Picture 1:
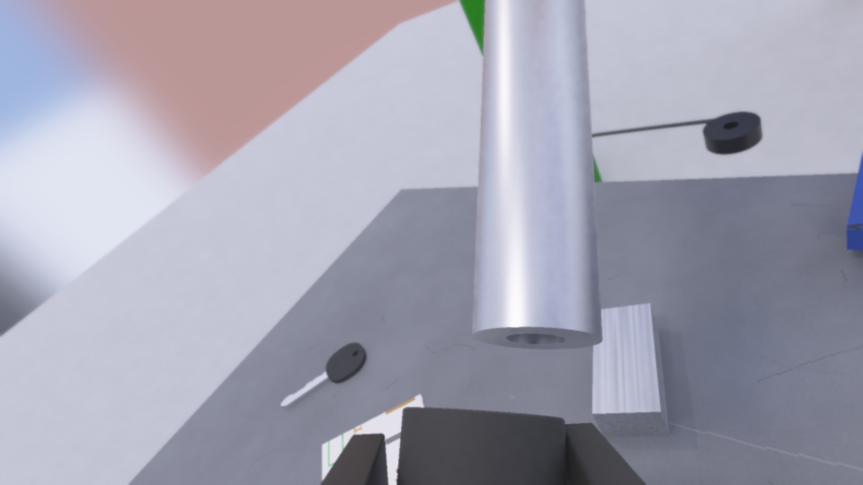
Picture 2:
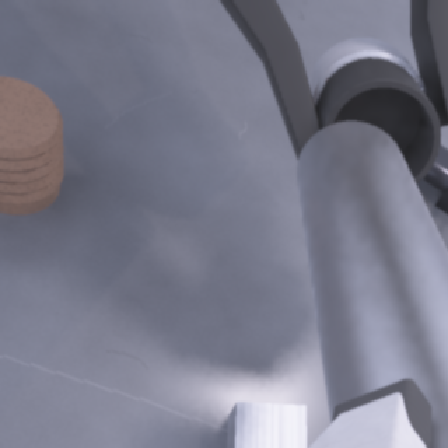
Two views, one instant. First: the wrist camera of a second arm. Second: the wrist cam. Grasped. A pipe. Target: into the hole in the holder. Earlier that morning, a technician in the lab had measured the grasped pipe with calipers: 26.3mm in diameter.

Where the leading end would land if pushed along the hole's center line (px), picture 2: (344, 151)
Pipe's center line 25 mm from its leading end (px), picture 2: (365, 221)
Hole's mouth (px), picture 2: (383, 140)
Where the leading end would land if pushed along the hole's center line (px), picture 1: (536, 416)
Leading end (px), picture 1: (535, 339)
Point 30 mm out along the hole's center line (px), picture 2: (404, 187)
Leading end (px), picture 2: (351, 174)
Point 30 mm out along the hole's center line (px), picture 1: (486, 267)
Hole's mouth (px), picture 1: (482, 413)
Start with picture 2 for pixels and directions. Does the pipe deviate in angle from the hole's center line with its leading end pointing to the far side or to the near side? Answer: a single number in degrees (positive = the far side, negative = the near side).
0
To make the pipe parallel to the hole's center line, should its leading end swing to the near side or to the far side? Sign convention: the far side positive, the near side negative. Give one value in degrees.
0
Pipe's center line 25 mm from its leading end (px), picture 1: (535, 227)
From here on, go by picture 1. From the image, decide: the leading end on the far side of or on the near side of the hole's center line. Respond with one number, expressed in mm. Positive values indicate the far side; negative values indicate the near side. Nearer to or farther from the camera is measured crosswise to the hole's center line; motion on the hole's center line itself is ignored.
2
